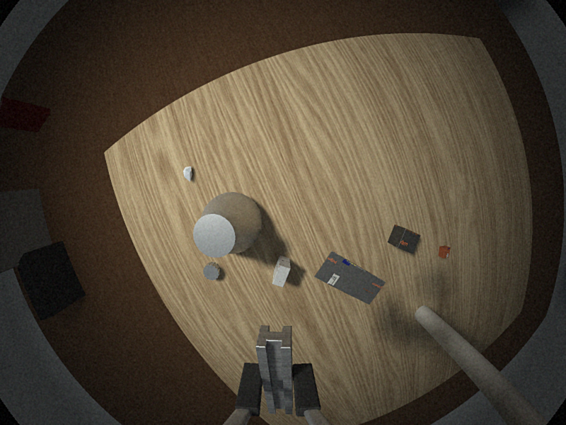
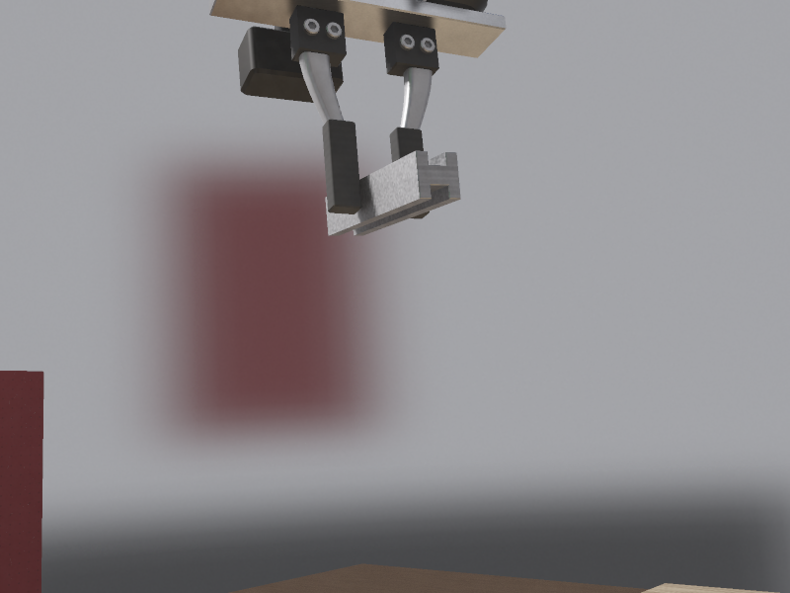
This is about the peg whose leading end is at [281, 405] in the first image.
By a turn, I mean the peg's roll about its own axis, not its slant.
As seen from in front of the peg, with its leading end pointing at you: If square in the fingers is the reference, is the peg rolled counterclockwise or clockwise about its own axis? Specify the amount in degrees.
Counterclockwise, 4 deg

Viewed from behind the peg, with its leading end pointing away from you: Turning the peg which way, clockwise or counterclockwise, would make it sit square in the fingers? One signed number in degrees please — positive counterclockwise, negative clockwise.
4

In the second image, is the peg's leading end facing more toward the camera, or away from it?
Toward

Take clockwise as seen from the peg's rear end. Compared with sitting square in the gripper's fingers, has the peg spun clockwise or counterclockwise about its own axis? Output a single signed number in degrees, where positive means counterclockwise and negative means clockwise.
-4

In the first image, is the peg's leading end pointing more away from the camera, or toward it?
Away
